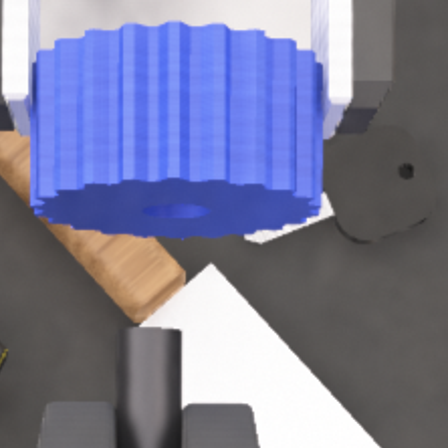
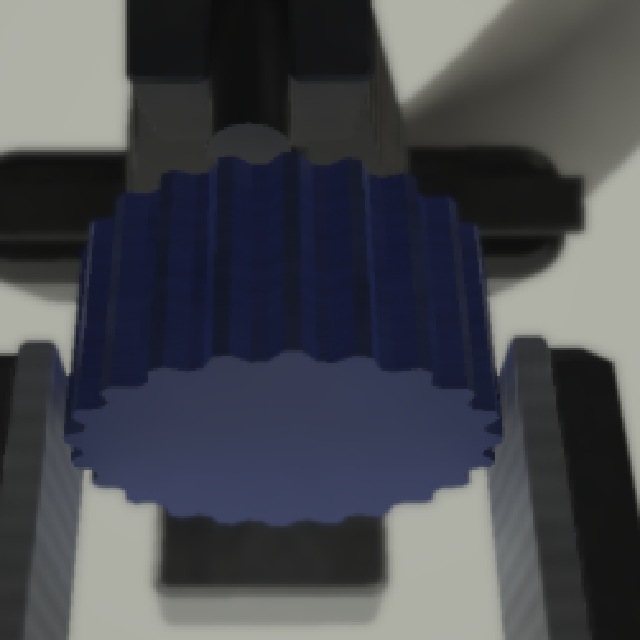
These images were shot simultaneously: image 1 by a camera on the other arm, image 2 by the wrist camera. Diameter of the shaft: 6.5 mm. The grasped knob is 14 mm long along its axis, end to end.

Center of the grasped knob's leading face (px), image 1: (176, 211)
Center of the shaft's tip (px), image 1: (149, 331)
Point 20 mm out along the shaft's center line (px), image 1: (150, 126)
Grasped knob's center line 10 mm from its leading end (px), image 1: (176, 110)
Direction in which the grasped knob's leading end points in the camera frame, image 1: [0.00, 1.00, -0.01]
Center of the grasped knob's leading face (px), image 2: (283, 271)
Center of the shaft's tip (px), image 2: (249, 149)
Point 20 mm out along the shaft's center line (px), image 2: (247, 380)
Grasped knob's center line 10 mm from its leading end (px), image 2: (284, 398)
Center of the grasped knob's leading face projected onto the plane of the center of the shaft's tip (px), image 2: (282, 139)
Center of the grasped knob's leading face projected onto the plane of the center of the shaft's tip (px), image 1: (175, 332)
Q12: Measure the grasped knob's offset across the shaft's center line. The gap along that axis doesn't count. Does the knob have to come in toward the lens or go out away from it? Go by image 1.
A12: in
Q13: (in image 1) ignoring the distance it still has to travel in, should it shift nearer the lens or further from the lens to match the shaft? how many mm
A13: nearer the lens, 1 mm
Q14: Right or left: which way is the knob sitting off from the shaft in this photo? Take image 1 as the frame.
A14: right
